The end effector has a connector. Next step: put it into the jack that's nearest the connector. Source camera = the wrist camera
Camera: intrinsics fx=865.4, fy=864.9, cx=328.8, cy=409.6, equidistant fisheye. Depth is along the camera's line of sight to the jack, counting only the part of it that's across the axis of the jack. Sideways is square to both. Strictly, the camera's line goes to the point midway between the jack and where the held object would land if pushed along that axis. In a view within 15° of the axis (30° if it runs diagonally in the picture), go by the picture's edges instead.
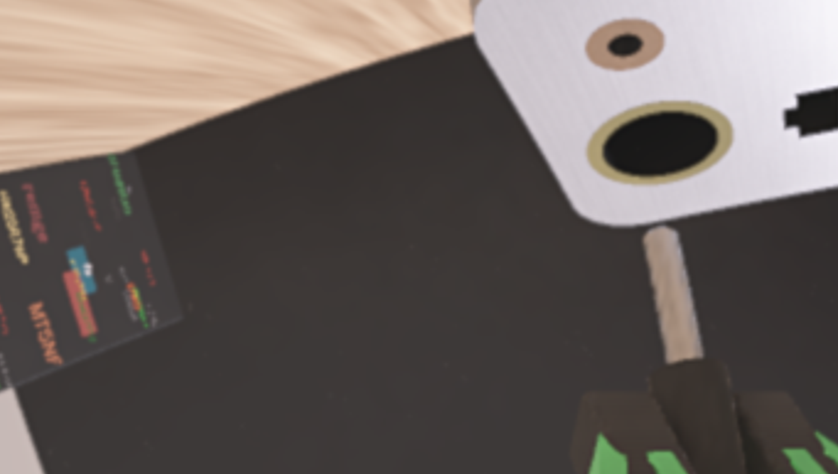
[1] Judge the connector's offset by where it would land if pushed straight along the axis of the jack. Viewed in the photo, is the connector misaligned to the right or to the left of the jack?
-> Left
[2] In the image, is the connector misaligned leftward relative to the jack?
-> Yes
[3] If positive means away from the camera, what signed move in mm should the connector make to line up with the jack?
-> -3 mm
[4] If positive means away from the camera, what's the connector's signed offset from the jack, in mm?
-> +3 mm
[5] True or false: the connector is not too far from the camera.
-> False
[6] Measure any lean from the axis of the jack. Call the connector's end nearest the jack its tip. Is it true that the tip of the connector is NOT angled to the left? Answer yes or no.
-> no
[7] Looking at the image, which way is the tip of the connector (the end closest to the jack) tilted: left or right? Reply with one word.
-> left
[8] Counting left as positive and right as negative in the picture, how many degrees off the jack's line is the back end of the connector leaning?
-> -1.9°
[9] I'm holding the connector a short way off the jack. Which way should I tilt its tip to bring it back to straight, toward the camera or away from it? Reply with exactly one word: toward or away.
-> toward
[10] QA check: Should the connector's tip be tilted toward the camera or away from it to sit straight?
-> The tip should be tilted 5.0° toward the camera.
